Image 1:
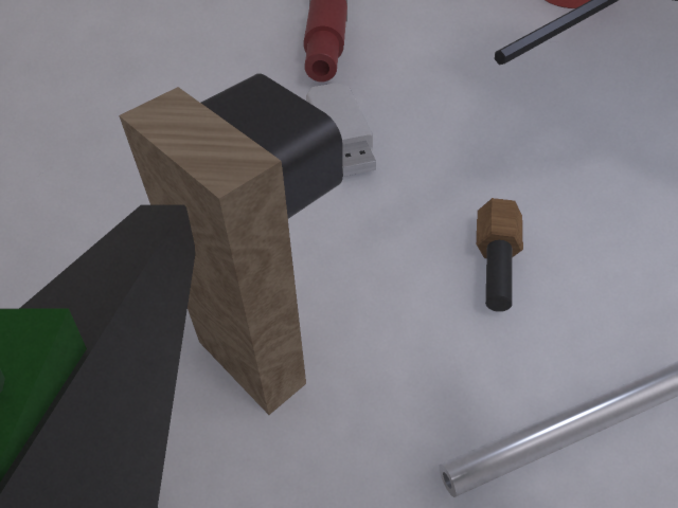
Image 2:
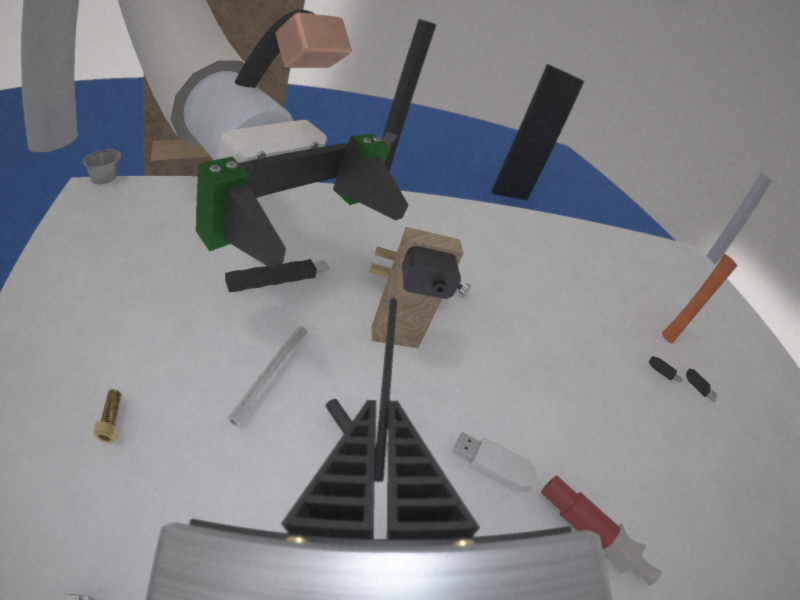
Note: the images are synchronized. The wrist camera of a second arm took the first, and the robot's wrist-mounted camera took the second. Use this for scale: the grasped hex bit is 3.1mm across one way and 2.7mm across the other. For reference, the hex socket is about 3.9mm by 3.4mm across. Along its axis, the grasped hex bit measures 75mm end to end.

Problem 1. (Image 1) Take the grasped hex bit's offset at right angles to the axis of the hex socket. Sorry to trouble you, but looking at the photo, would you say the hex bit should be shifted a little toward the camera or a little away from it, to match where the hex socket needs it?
away
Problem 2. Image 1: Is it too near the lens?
Yes
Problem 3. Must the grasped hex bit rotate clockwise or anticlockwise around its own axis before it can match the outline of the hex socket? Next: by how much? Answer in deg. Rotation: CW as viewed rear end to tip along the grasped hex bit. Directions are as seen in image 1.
Unclear from this view: somewhere between 12° clockwise and 19° anticlockwise. I'd look again from closer, or from another side.
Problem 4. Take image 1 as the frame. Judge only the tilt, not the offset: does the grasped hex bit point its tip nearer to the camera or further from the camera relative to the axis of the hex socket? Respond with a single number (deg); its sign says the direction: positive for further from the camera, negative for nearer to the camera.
4
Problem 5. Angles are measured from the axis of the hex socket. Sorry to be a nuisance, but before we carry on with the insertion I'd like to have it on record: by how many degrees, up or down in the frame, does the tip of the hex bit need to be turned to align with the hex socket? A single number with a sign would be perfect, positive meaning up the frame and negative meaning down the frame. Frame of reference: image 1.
-3°
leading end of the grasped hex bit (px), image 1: (499, 58)
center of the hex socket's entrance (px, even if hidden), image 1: (298, 115)
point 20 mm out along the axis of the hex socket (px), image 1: (364, 77)
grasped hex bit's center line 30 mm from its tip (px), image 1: (593, 6)
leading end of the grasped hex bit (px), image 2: (393, 300)
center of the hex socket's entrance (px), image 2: (439, 289)
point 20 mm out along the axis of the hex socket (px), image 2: (444, 318)
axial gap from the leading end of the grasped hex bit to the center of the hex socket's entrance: 28.8 mm
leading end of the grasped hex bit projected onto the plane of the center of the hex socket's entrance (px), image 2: (392, 257)
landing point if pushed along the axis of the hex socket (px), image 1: (399, 122)
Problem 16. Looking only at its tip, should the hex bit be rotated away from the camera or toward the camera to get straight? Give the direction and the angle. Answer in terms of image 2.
Toward the camera, 3°
